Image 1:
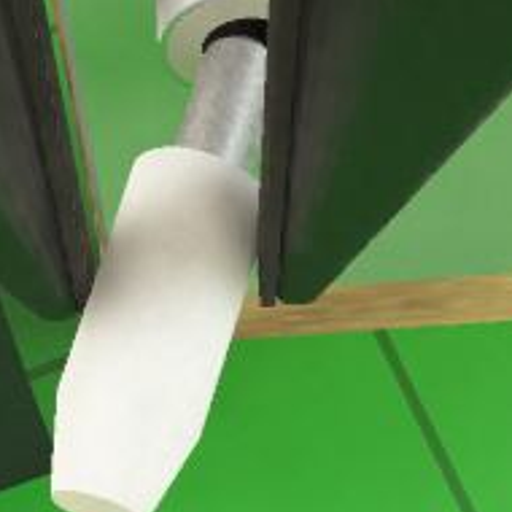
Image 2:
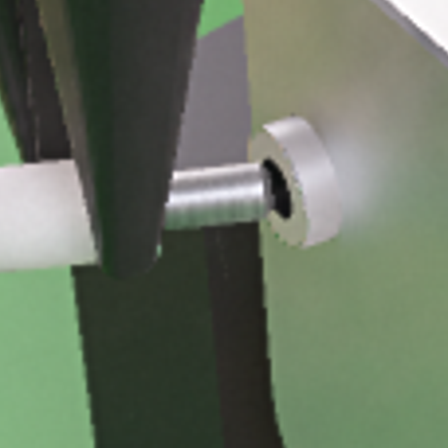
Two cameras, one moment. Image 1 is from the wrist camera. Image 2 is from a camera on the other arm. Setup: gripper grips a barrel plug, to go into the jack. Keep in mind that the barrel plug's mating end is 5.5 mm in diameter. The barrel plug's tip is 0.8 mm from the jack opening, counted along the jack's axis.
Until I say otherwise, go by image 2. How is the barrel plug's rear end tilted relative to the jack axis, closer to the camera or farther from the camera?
farther

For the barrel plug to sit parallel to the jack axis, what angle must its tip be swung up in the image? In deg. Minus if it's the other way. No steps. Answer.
12.4

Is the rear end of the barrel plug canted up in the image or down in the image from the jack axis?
up
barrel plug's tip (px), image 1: [246, 54]
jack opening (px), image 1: [245, 45]
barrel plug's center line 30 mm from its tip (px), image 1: [119, 441]
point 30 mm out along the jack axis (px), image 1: [273, 448]
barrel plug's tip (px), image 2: [269, 190]
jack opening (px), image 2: [277, 188]
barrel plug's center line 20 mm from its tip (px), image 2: [60, 213]
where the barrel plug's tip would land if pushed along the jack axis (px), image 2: [277, 187]
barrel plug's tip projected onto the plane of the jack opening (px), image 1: [245, 44]
